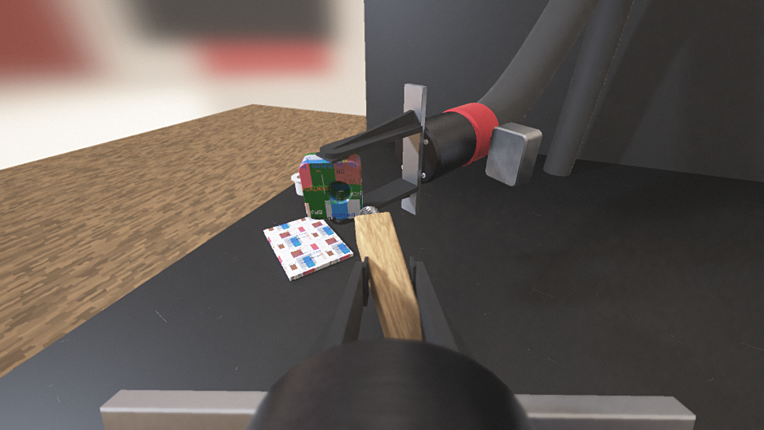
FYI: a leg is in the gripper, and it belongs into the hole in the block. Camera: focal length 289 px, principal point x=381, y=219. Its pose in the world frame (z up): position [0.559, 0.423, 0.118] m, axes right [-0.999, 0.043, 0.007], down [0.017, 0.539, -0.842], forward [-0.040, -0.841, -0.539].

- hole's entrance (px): x=339, y=192
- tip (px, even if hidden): x=368, y=214
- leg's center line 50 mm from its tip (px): x=381, y=257
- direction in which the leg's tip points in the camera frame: [-0.19, -0.54, 0.82]
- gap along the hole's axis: 18 mm
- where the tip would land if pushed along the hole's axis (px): x=368, y=202
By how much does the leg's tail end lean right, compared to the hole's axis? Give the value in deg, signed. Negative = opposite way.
9
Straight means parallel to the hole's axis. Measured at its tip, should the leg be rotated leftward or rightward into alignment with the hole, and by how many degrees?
Rightward, 9°
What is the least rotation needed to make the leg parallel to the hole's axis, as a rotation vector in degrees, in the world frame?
[-1, 0, -9]
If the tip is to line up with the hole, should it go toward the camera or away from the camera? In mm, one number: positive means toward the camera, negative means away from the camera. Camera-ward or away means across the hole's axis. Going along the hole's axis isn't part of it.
7
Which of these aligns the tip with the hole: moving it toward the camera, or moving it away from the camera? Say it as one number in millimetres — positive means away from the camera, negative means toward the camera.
-7
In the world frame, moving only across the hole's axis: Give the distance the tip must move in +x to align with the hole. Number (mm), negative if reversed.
23
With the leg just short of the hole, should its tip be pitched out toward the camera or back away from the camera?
Out toward the camera
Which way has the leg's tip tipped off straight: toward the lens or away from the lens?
Away from the lens, by 2°.
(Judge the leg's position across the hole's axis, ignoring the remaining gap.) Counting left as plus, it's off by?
-24 mm
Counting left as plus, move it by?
24 mm
